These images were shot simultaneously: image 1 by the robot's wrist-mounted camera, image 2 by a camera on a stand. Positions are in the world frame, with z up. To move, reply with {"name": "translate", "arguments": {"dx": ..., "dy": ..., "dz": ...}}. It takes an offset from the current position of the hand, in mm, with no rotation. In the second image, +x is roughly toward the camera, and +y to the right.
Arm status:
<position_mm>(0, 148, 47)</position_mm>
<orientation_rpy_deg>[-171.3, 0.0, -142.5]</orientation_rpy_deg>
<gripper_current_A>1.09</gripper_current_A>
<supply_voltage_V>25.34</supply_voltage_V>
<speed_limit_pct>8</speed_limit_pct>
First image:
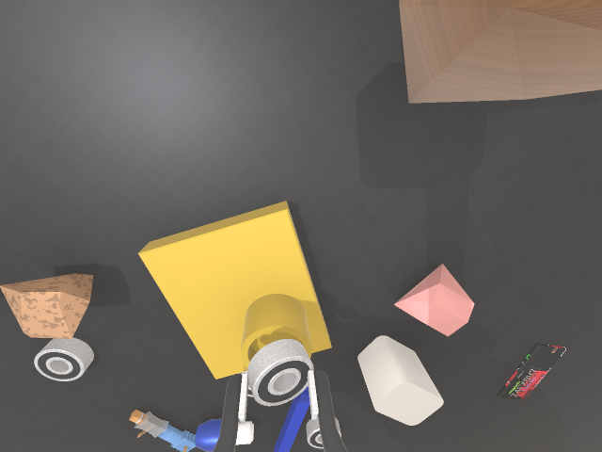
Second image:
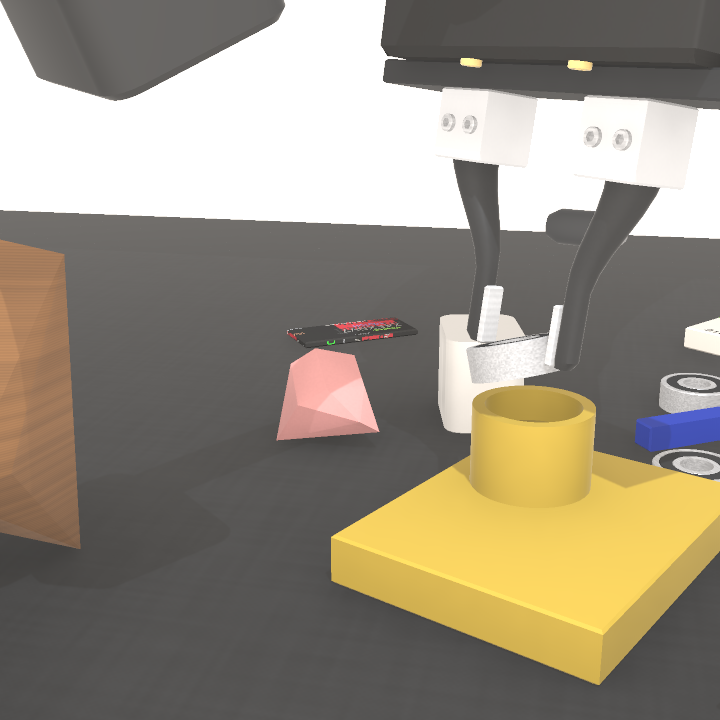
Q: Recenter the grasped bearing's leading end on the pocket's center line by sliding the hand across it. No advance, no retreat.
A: {"name": "translate", "arguments": {"dx": -3, "dy": 4, "dz": 0}}
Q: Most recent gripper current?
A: 1.09 A
